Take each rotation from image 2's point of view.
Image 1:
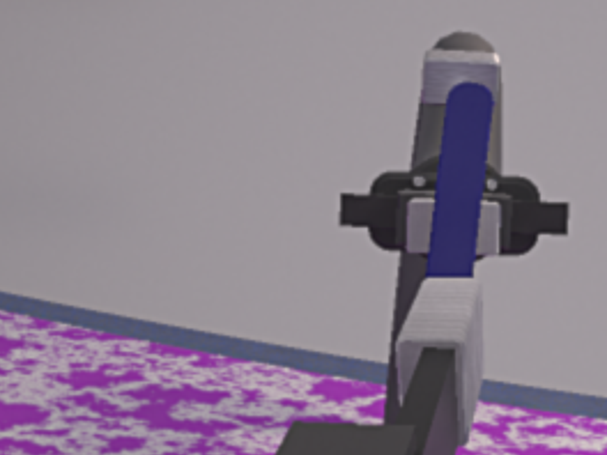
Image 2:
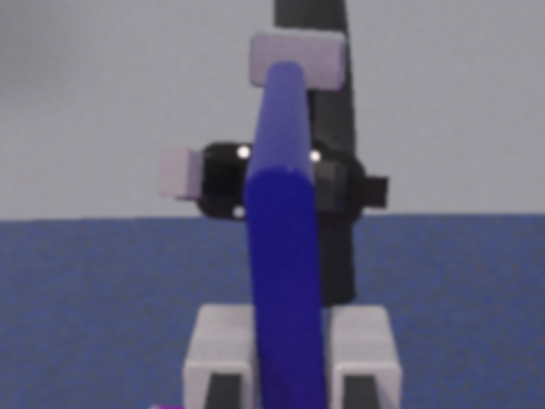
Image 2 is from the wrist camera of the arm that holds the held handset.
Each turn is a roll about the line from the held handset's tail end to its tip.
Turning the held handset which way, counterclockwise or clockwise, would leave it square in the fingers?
clockwise
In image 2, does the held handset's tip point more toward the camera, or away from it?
away
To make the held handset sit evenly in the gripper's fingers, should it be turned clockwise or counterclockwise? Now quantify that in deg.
clockwise, 4°
